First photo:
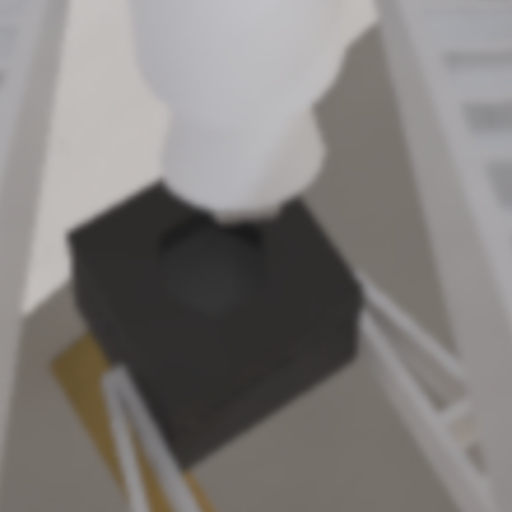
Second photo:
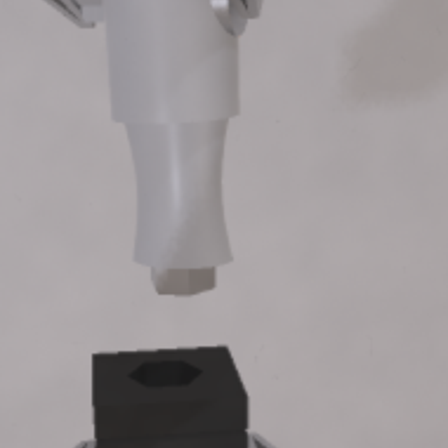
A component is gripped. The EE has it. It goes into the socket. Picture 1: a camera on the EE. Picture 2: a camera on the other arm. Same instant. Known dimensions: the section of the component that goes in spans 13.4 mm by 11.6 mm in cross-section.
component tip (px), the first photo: (241, 177)
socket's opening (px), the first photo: (213, 259)
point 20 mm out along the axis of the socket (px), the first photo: (212, 185)
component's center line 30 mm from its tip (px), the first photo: (238, 47)
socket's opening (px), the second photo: (165, 373)
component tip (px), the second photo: (183, 286)
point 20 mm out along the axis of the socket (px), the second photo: (161, 278)
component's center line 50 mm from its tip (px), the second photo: (170, 14)
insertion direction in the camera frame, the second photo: [0.03, 0.94, 0.34]
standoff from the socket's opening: 18 mm
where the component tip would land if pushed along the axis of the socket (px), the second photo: (185, 372)
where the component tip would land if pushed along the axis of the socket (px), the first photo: (240, 244)

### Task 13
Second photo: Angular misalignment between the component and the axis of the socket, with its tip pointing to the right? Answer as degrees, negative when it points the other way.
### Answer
1
